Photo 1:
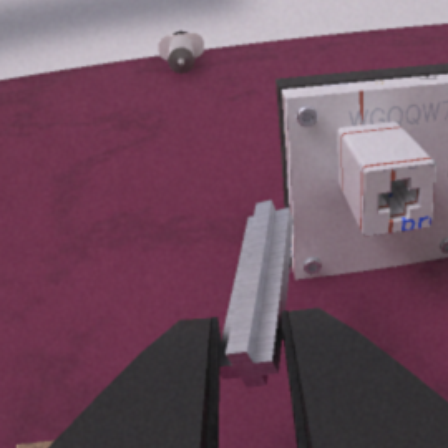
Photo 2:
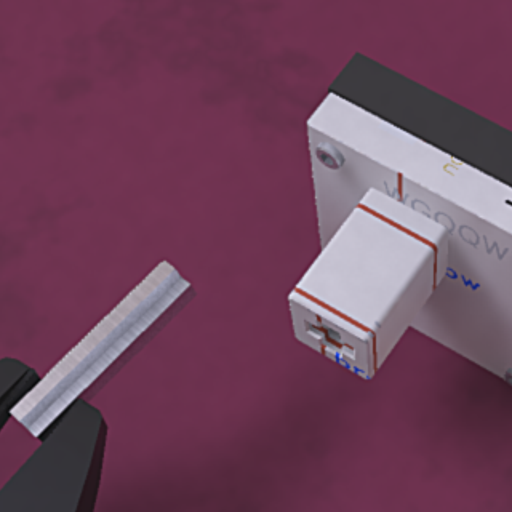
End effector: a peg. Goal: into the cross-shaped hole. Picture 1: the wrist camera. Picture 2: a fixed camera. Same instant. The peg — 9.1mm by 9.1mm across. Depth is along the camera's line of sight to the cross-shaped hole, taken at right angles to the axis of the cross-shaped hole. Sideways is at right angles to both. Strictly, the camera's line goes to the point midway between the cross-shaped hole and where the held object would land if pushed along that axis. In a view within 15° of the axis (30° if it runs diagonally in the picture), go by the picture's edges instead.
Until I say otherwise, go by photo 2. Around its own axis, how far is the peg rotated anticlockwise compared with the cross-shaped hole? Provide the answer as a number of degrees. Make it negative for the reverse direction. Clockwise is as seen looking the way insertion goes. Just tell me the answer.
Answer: 16

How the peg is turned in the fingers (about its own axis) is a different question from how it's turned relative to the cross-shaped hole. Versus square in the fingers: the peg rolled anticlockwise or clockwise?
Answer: anticlockwise

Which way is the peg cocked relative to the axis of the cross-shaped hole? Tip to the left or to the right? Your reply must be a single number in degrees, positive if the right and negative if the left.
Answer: 7

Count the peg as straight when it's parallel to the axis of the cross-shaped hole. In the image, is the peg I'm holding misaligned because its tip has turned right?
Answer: Yes

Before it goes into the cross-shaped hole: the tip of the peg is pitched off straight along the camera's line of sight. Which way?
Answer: Toward the lens

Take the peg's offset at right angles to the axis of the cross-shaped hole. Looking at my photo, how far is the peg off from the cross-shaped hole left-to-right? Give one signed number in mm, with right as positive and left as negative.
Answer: -29.6 mm

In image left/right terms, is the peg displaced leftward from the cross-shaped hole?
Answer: Yes

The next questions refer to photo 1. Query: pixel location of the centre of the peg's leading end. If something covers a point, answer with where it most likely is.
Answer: (270, 218)

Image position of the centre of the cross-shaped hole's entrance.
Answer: (399, 200)

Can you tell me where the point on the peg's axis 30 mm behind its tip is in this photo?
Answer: (254, 323)

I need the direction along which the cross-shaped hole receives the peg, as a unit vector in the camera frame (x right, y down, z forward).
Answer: [0.03, -0.32, 0.95]

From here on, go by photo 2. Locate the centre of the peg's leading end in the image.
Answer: (179, 278)

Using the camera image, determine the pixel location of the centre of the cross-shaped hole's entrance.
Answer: (329, 339)

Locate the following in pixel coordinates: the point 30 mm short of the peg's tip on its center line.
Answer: (65, 389)

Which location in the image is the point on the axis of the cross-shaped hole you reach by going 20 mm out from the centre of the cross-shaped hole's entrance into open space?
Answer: (269, 422)

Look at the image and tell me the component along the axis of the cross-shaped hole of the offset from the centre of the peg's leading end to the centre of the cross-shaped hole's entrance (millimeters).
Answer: 5.4 mm

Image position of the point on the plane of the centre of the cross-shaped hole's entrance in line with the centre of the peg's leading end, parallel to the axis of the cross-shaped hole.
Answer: (196, 257)

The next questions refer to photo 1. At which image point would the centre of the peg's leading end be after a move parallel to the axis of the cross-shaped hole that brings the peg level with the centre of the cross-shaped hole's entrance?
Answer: (268, 206)
